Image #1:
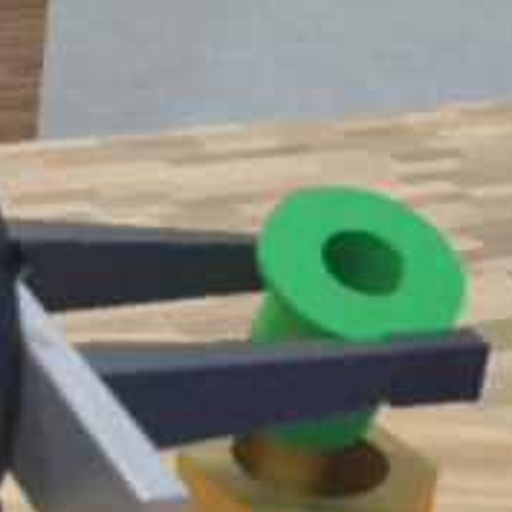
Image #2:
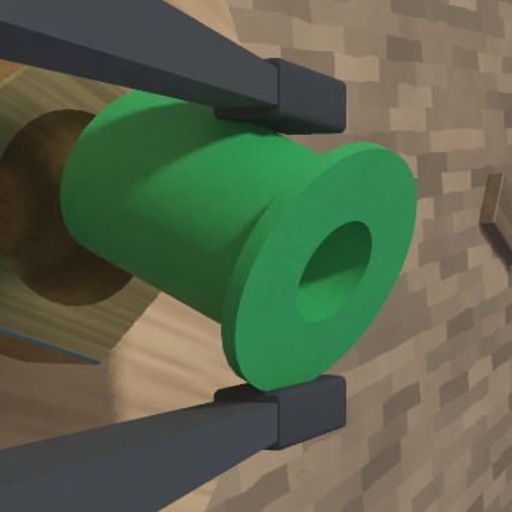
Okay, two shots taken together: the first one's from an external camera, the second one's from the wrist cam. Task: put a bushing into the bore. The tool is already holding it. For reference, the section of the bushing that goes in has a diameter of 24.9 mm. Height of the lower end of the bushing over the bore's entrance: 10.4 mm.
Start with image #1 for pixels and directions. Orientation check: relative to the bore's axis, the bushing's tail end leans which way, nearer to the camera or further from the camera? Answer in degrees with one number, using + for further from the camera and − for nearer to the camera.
-22
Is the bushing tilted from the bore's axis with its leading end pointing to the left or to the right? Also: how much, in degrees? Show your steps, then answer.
Leading end at [305, 389]
30 mm back along its center line: [360, 270]
If it were straight, that would be at [329, 223]
The difference has a component of 37.0 px to the right
At about 6.3 px/mm, that's 37.0 / 6.3 = 5.9 mm
Its tail end leans asin(5.9 / 30) = 11° that way, so its leading end points to the left
Answer: left, 11°
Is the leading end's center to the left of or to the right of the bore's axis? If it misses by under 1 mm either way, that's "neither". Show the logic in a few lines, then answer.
Leading end at [305, 389], bore at [310, 457]
Gap along the axis ≈ 10.4 mm
Pushed straight in, it lands at [297, 443]
Its miss has a component of 14.8 px to the left
Scale that way ≈ 5.97 px/mm
Offset = 14.8 / 5.97 = 2.5 mm
Answer: left
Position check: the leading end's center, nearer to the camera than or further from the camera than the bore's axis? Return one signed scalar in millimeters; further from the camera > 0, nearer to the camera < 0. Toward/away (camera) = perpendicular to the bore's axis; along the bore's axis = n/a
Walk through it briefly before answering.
Image #1: leading end at [305, 389], bore at [310, 457]
Image #2: leading end at [145, 171], bore at [81, 208]
Let g be the gap along the axis, d the offset away from image #1's camera, and s the offset to the right in image #1
s ≈ -2.5 mm
In image #1 it looks 11.1 mm out along the axis: 0.88 g + 0.47 d = 11.1
In image #2 it looks -4.8 mm across the axis (down is positive): -0.83 d + 0.56 s = -4.8
Solving: g = 10.4 mm, d = 4.1 mm
Answer: 4.1
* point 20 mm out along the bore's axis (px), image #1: [326, 349]
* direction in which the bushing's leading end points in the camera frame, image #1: [-0.29, 0.70, 0.66]
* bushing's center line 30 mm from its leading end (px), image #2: [324, 265]
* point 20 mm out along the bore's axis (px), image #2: [207, 206]
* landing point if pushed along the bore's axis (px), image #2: [81, 172]
